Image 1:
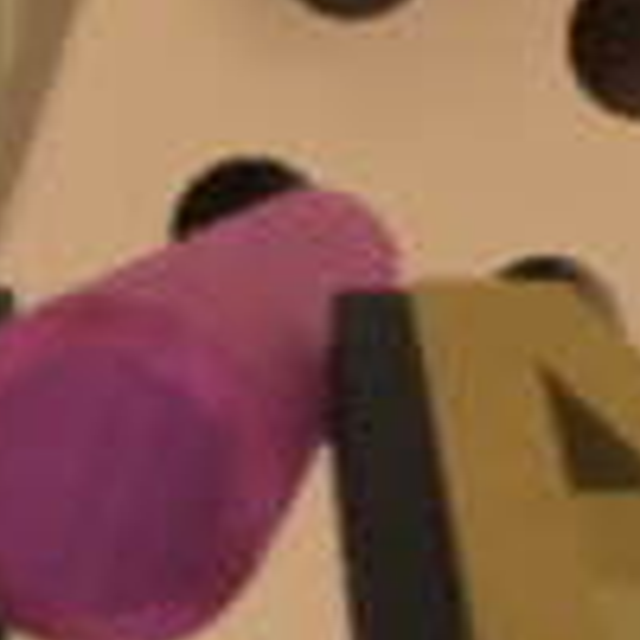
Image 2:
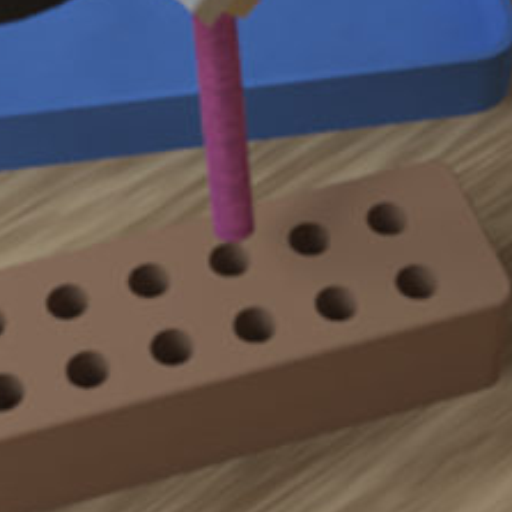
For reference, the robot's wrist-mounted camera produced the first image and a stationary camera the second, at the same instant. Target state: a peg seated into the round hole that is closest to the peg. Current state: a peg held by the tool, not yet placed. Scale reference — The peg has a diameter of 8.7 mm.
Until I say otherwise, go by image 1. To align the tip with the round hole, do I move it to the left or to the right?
Left

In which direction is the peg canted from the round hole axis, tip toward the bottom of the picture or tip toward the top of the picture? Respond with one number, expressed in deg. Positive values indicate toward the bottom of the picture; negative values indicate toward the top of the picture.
6.1

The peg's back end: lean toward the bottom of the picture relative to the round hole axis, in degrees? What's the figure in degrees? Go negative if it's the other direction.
-6.1

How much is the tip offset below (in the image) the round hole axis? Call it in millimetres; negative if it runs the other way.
-0.1

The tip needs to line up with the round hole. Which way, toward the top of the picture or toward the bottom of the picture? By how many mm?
0.1 mm down

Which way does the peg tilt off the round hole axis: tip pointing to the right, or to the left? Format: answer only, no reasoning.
Right

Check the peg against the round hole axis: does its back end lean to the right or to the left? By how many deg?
13.1 degrees left
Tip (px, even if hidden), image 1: [318, 270]
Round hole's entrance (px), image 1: [250, 238]
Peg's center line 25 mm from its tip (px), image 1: [279, 307]
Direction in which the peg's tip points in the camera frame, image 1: [0.16, 0.10, 0.98]
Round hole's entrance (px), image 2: [230, 259]
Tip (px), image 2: [234, 233]
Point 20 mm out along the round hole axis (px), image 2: [227, 199]
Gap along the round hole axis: 11.0 mm
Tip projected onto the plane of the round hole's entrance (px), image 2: [236, 265]
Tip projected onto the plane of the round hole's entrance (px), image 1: [287, 237]

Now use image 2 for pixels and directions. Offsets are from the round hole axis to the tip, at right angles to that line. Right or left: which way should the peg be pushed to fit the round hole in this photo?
It should be pushed to the left.

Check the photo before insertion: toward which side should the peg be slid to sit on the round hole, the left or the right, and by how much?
The left, 1.2 mm

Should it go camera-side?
No.
